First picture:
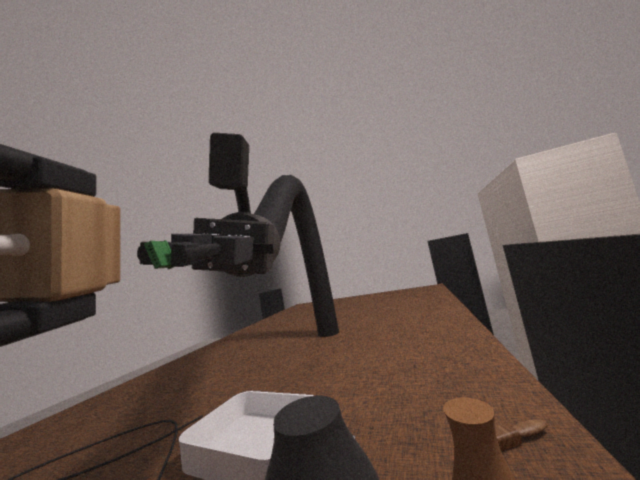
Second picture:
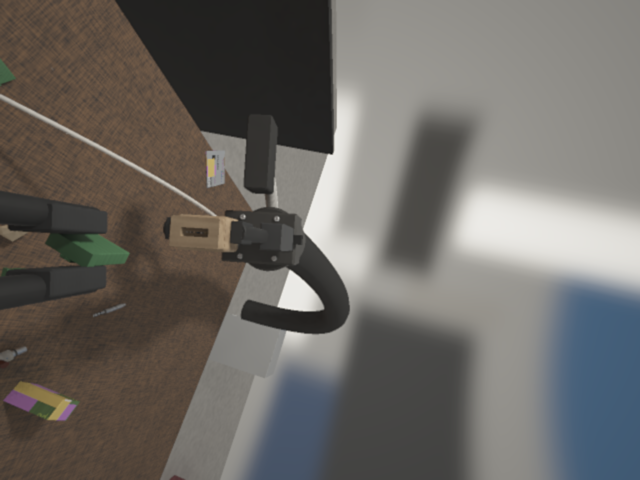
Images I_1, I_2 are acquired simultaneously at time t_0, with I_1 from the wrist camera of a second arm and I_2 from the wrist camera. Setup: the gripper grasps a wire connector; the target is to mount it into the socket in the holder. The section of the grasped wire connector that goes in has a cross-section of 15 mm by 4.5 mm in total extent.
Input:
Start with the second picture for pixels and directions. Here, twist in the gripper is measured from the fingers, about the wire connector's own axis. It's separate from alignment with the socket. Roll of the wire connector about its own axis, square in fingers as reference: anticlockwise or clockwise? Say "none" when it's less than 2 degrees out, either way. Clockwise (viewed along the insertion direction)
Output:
Clockwise
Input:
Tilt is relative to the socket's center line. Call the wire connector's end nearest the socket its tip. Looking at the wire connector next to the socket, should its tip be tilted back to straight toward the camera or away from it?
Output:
Its tip should be tilted back away from the camera.
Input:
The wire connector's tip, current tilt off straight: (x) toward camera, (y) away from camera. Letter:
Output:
x
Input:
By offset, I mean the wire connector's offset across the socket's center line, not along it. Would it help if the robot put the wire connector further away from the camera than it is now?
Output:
No
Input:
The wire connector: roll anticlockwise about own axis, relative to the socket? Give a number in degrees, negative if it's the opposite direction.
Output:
-24
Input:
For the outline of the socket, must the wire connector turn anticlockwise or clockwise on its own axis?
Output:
Anticlockwise
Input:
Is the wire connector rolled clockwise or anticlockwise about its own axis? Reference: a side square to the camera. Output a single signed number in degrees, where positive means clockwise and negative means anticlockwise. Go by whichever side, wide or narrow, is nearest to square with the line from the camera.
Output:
29
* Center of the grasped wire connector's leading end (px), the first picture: (152, 254)
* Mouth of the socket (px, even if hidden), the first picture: (97, 244)
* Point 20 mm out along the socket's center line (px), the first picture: (137, 244)
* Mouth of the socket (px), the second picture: (194, 232)
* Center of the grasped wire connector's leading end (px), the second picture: (111, 248)
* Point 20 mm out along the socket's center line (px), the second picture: (170, 229)
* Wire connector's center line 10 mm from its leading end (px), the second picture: (82, 249)
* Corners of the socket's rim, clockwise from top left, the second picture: (180, 226), (208, 228), (208, 237), (180, 235)
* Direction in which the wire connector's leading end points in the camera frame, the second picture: [0.11, 0.02, 0.99]
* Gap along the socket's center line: 43.9 mm
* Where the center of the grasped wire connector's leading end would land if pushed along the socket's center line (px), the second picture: (183, 248)
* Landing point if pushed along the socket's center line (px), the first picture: (72, 260)
